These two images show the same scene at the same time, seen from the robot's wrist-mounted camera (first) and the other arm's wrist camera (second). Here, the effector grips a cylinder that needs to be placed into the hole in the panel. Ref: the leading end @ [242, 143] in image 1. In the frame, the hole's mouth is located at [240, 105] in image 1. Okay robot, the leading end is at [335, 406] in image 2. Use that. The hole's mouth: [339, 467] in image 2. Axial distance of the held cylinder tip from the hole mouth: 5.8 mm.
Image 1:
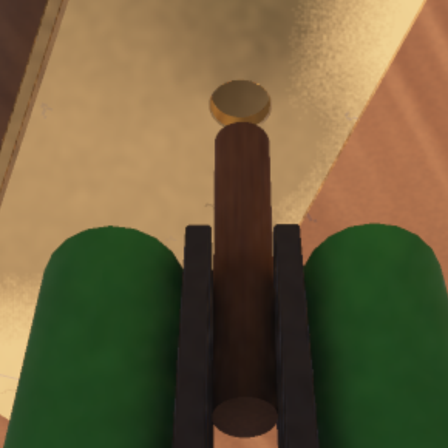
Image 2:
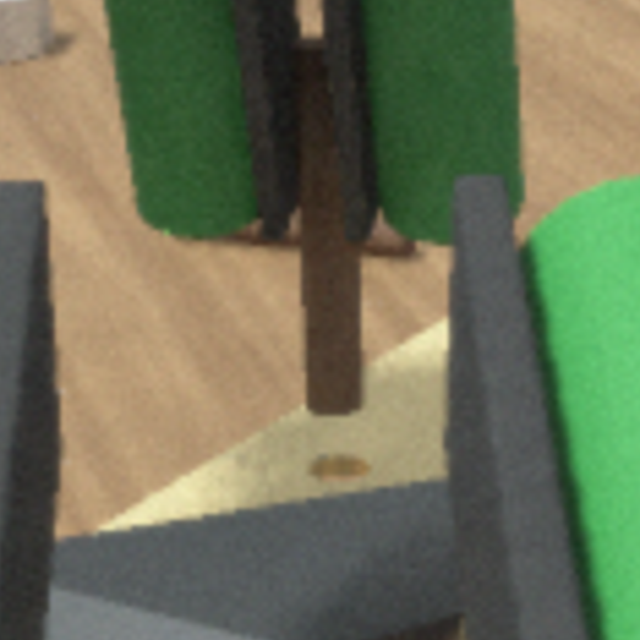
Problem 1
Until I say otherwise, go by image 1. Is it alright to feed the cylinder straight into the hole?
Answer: Yes. It's lined up and straight, so slide it straight in.
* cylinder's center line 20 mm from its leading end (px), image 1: [243, 305]
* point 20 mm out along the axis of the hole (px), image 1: [242, 254]
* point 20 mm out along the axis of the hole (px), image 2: [330, 247]
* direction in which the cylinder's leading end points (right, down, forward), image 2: [0.04, 0.92, 0.40]
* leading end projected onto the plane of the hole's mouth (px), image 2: [337, 468]
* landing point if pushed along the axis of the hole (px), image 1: [241, 103]
